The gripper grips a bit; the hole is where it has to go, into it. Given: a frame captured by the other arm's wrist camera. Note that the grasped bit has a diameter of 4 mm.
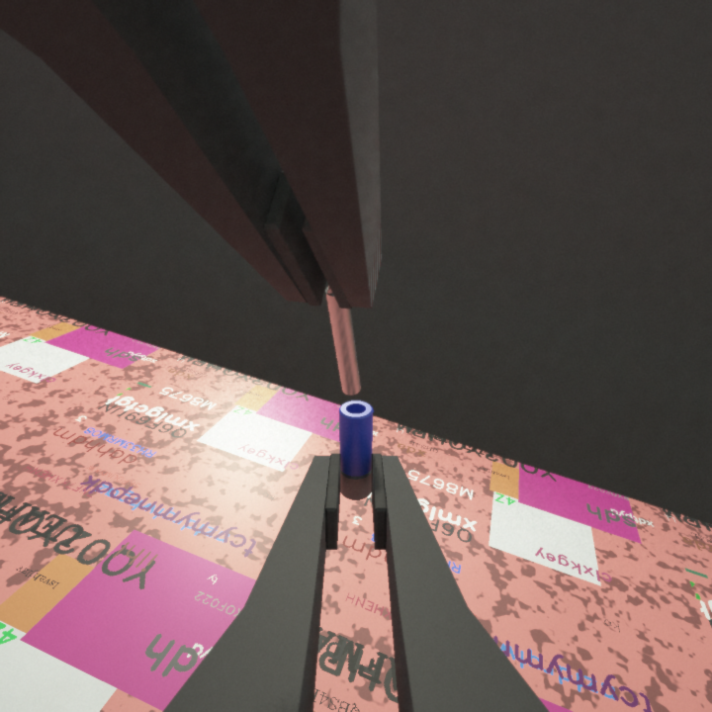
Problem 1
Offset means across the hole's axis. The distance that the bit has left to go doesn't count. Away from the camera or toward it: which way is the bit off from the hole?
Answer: toward

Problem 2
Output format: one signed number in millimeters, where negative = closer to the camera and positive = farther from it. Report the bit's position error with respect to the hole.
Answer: -3.5
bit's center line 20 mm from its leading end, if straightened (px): (351, 300)
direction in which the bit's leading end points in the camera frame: [0.09, 0.71, 0.70]
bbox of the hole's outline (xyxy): [345, 403, 366, 413]

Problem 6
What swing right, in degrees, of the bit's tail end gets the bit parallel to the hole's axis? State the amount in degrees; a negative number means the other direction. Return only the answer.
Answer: +5.5

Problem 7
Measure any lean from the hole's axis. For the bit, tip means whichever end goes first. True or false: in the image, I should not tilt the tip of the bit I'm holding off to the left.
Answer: False
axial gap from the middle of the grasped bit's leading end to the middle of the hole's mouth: 6.9 mm
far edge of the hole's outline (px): (355, 403)
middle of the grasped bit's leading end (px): (351, 389)
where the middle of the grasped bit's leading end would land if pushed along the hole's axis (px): (351, 417)
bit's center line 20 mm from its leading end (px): (341, 318)

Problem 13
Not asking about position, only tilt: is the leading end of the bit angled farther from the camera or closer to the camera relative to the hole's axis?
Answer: farther

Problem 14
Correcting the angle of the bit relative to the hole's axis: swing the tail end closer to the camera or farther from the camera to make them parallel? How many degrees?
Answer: farther, 19.3 deg
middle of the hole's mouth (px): (355, 408)
